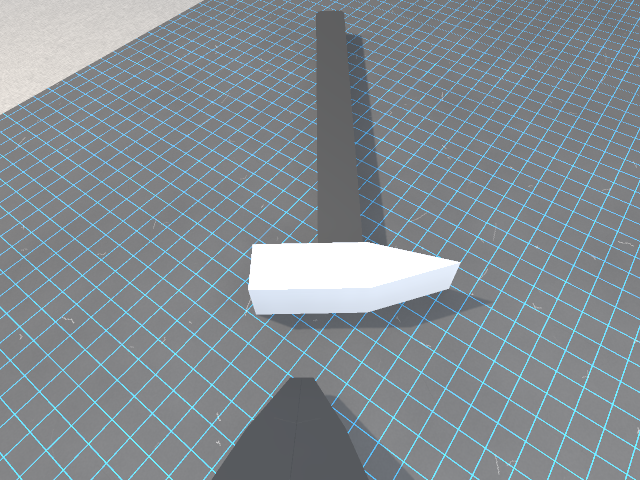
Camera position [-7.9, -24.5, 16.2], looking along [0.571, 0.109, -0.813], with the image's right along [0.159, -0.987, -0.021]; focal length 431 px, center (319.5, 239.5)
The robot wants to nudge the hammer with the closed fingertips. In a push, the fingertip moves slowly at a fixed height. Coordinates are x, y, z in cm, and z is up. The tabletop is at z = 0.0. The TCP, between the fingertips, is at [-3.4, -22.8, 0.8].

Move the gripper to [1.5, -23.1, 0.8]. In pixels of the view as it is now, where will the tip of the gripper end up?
[331, 269]

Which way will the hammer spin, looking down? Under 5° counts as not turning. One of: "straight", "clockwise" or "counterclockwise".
straight
